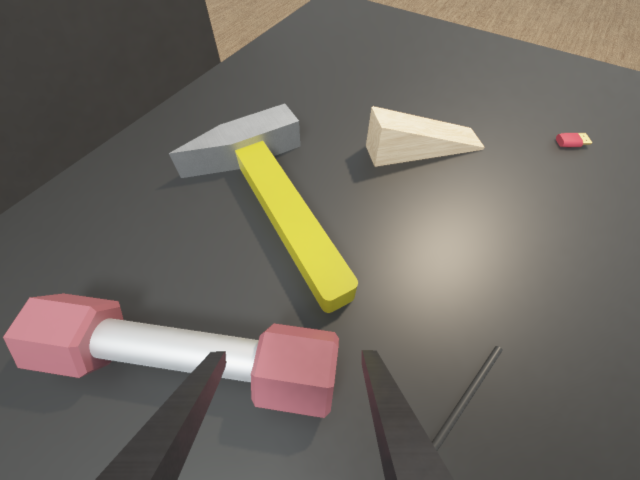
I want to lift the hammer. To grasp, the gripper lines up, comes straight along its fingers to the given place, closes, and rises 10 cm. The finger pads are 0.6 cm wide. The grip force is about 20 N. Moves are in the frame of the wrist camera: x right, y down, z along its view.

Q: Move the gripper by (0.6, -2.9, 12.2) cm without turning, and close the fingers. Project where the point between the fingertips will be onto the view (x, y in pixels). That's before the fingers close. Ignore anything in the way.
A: (314, 261)

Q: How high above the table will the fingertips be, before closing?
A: 0.8 cm

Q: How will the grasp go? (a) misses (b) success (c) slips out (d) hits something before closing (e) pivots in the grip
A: d

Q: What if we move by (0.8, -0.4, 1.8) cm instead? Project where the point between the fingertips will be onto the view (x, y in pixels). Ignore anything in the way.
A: (316, 333)

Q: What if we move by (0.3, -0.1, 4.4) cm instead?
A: (306, 324)

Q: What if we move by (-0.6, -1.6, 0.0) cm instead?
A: (277, 316)
